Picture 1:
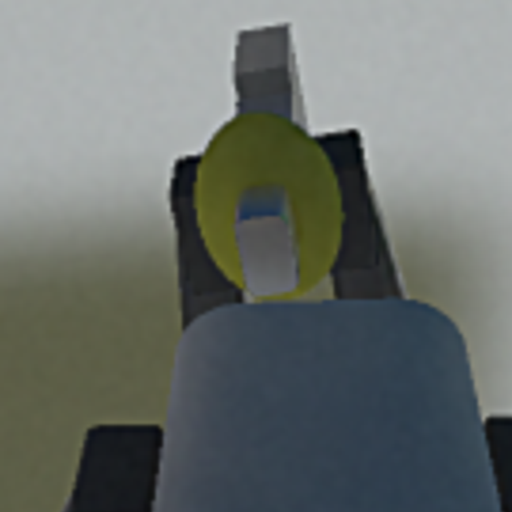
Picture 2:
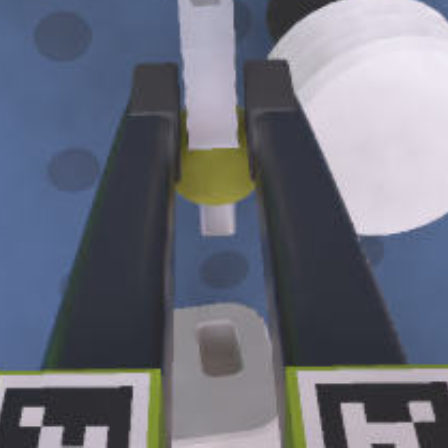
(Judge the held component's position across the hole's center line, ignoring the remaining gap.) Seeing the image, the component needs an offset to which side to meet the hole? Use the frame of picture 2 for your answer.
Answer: The left
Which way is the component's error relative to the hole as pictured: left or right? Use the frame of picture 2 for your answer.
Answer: Right
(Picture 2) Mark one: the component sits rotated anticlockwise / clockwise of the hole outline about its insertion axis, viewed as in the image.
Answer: clockwise
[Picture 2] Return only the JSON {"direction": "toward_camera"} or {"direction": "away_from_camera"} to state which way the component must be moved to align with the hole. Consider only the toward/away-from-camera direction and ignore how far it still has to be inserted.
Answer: {"direction": "toward_camera"}
